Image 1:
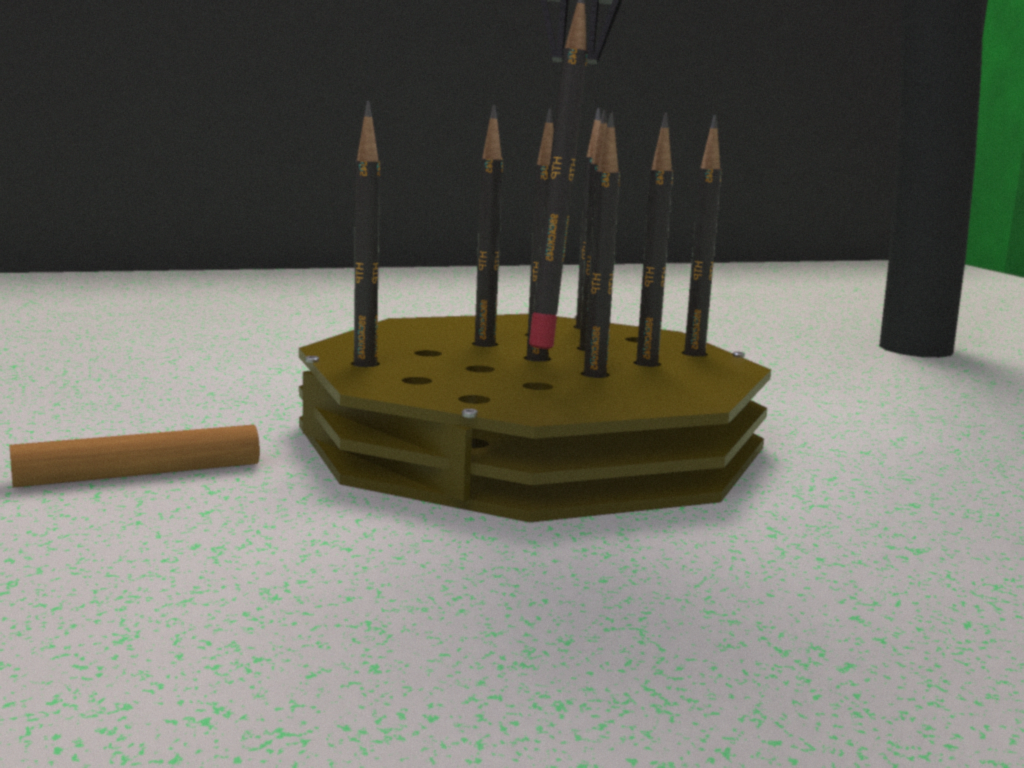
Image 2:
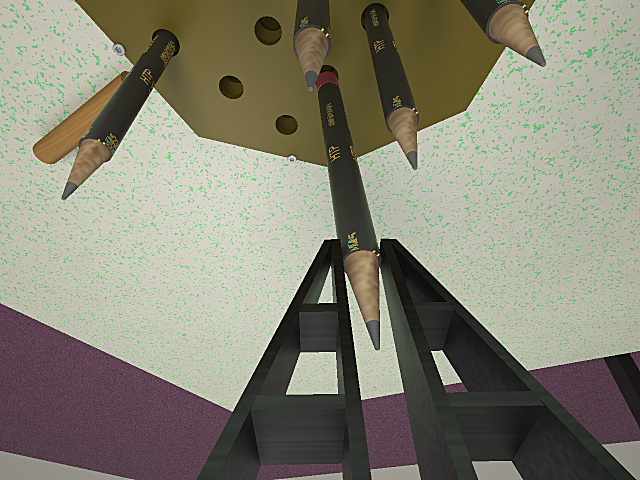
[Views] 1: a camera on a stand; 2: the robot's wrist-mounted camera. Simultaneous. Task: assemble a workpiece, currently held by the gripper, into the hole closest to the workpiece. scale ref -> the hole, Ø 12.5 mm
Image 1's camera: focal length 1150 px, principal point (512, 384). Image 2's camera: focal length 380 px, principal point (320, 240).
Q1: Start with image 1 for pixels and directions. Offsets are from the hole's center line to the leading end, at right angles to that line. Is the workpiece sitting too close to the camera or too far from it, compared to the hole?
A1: Too far

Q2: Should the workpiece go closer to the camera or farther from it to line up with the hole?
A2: Closer

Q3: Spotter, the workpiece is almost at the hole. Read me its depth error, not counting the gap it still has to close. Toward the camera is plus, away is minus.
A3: -5.0 mm

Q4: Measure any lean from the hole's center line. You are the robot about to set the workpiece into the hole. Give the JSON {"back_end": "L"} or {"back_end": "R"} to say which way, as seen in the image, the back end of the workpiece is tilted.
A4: {"back_end": "R"}

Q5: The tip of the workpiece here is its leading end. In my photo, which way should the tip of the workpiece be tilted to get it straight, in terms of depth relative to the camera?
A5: Away from the camera

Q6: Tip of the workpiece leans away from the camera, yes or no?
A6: No

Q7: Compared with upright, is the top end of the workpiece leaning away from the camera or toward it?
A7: away
